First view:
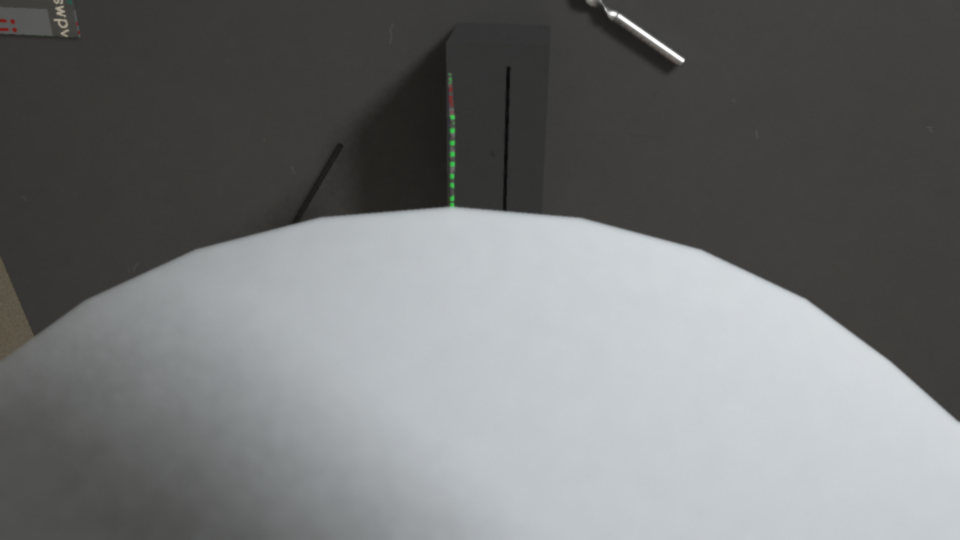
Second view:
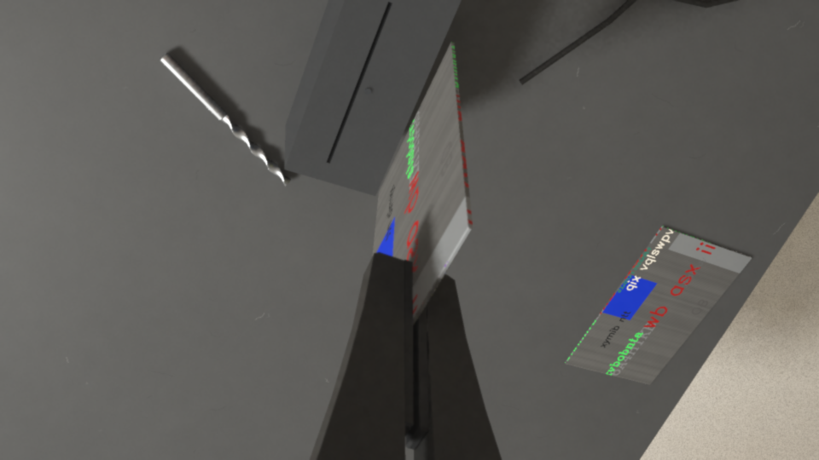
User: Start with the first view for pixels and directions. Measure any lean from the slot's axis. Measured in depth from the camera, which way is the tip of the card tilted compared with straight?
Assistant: Away from the camera
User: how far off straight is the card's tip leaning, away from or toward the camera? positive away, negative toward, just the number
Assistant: +8.8°
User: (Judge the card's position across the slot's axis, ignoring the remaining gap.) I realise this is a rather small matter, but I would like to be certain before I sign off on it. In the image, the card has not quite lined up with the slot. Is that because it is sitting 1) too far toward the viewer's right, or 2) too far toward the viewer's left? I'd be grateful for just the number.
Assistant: 2
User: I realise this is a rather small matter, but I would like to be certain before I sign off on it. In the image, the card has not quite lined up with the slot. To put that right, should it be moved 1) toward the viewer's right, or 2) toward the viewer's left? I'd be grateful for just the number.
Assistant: 1
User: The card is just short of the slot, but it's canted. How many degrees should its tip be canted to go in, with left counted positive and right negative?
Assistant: -5.1°
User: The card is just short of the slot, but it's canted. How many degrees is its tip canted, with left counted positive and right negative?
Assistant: +5.1°
